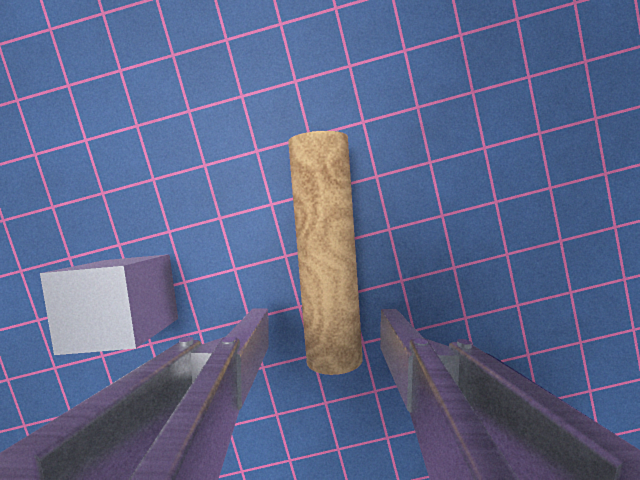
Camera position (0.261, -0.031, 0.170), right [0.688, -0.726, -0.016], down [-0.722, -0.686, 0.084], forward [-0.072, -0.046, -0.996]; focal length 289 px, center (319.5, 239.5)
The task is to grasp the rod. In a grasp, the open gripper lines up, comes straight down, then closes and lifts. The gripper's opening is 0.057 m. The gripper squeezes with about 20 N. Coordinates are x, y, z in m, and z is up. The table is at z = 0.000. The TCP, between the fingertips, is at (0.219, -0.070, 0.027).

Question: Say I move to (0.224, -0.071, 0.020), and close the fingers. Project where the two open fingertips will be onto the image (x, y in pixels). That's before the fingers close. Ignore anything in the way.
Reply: (278, 317) and (385, 318)

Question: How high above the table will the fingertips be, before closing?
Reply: 0.020 m

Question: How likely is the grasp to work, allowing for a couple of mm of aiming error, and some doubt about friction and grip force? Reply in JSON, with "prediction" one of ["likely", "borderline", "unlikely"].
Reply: {"prediction": "borderline"}

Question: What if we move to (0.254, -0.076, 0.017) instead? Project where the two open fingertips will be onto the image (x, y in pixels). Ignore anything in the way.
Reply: (324, 282) and (431, 283)

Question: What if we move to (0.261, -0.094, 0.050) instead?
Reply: (366, 317) and (502, 318)

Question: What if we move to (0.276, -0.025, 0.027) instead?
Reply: (279, 185) and (397, 185)

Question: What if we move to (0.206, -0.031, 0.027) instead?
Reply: (195, 294) and (308, 295)
